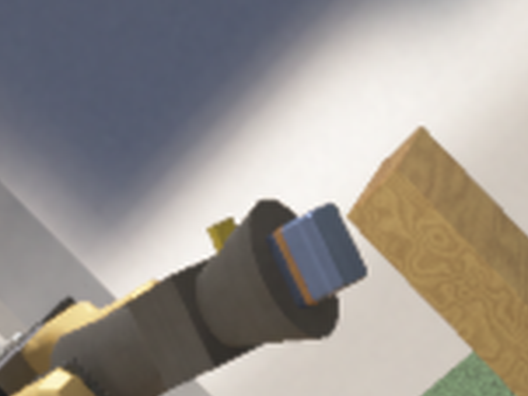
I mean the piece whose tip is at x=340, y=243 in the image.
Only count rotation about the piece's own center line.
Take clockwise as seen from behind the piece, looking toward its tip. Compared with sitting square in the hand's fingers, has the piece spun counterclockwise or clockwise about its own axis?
Counterclockwise
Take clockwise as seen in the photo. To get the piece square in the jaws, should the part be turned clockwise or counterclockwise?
Counterclockwise
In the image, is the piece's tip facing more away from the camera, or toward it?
Toward
